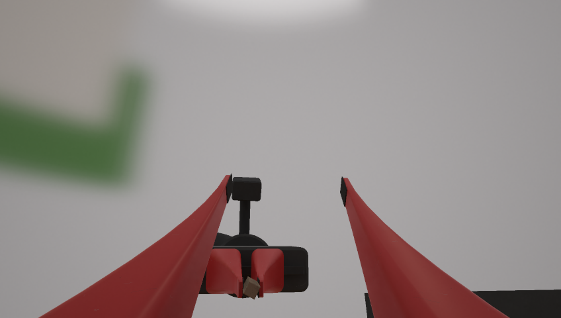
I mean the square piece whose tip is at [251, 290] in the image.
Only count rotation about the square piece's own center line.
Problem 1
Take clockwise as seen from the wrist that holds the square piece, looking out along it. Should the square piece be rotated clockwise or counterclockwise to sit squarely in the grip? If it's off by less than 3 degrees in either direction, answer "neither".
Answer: Clockwise
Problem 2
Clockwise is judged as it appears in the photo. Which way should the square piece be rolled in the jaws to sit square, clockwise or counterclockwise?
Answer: Counterclockwise
